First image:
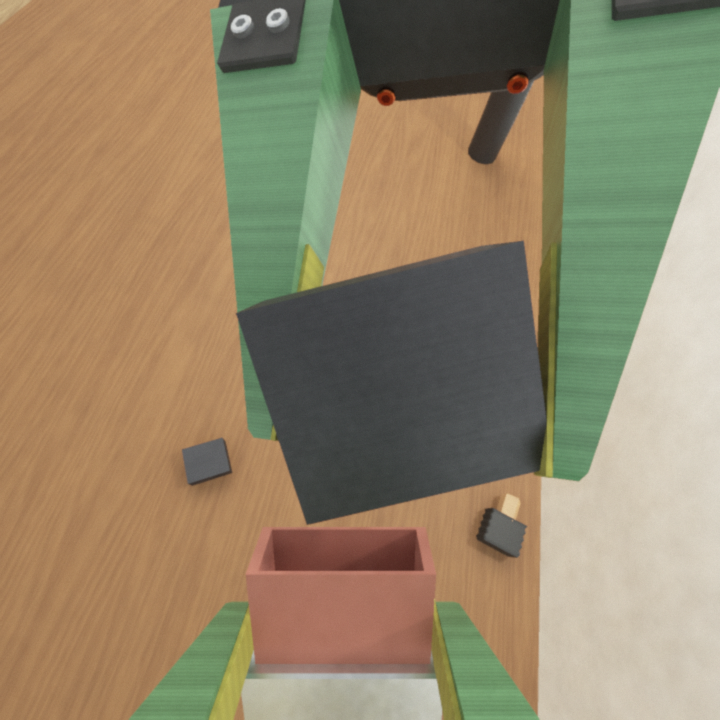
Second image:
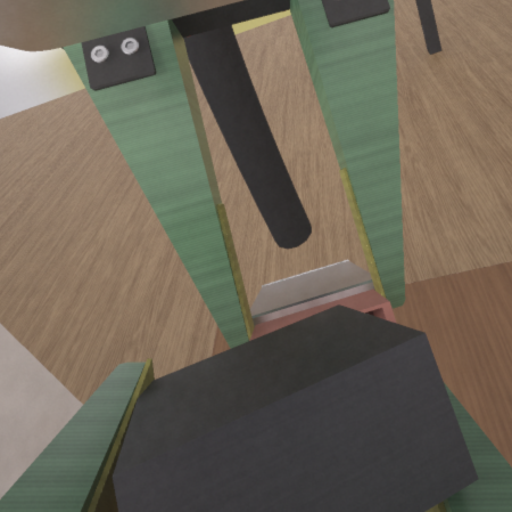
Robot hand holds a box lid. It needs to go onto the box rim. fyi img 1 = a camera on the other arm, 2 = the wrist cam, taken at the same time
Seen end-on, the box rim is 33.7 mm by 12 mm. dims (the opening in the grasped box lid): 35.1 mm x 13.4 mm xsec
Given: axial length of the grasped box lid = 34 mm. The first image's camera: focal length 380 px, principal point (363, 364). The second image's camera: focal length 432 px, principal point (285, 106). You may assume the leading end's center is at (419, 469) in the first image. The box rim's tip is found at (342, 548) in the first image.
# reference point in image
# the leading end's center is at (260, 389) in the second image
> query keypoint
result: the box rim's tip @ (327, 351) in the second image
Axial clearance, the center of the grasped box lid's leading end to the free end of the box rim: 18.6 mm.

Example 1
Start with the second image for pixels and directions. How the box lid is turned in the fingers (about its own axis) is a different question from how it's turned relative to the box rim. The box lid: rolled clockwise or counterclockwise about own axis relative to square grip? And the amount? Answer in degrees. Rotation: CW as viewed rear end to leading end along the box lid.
counterclockwise, 17°
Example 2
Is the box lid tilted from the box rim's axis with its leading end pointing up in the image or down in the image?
down
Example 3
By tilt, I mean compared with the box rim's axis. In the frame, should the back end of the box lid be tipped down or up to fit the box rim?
down
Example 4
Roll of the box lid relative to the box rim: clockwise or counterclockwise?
counterclockwise
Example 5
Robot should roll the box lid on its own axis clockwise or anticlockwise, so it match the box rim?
clockwise
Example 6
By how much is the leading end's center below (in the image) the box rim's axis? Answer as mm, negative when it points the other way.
2
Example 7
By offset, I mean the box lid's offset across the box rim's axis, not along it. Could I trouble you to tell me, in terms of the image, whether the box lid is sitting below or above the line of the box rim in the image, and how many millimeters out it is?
Below, 2 mm
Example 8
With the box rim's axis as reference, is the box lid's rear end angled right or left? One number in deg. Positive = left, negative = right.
-13
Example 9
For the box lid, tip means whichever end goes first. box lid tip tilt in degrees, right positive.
-13
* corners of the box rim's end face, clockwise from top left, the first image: (262, 527), (425, 527), (436, 574), (245, 574)
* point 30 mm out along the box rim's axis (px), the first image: (339, 403)
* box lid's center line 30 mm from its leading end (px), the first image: (379, 299)
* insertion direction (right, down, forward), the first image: [0.00, 0.96, 0.28]
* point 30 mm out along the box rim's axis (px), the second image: (341, 404)
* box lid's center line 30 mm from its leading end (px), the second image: (301, 463)
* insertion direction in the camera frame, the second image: [0.02, 0.27, 0.96]
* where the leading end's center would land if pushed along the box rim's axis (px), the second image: (266, 359)
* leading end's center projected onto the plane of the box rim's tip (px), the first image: (414, 557)
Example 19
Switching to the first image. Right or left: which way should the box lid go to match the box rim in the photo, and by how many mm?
Left, 14 mm
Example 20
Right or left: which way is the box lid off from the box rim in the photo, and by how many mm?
Right, 14 mm
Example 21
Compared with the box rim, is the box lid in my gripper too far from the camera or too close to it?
It's too close to the camera.
